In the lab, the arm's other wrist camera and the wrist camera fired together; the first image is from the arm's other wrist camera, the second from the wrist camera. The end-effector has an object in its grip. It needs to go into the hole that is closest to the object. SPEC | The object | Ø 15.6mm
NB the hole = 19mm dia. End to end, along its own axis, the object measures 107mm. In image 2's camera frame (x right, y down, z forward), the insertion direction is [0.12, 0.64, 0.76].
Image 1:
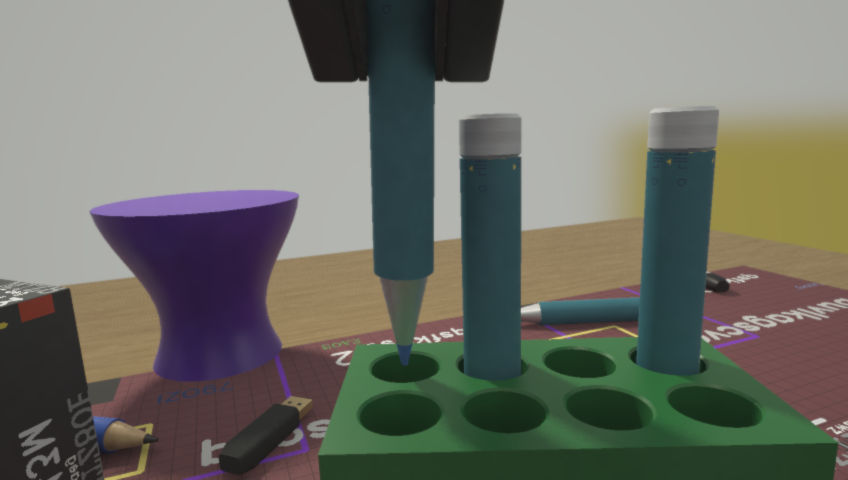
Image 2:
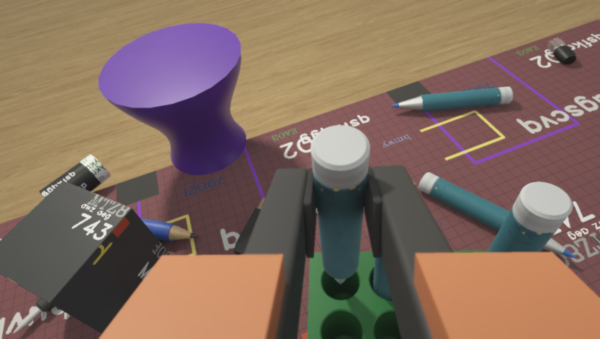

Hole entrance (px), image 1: (405, 365)
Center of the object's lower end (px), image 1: (404, 364)
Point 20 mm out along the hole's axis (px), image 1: (402, 296)
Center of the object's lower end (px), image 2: (340, 282)
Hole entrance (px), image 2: (340, 280)
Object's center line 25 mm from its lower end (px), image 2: (340, 263)
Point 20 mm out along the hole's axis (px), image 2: (338, 262)
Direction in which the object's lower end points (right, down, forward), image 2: [0.09, 0.59, 0.80]
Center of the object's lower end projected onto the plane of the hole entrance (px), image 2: (340, 283)
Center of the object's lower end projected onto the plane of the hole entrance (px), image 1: (404, 368)
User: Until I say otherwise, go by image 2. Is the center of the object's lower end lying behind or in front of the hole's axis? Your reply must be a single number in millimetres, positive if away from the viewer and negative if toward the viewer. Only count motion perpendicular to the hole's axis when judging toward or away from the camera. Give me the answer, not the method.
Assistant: -1.6
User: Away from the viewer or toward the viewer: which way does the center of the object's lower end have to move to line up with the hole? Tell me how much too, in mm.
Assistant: 1.6 mm away
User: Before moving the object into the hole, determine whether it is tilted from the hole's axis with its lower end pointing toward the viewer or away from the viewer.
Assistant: Away
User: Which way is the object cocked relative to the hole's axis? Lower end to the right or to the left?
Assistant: Left
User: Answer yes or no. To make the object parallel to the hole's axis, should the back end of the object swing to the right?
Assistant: No
